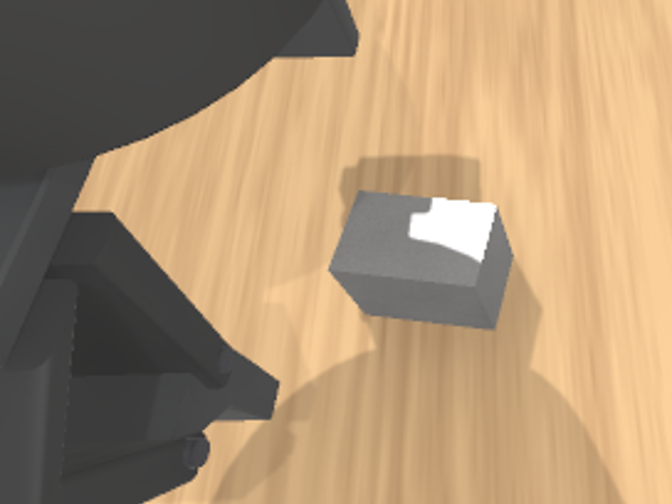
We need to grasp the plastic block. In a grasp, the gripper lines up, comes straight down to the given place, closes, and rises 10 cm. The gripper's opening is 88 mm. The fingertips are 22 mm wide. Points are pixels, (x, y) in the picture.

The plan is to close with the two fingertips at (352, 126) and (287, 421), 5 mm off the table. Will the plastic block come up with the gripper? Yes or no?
No
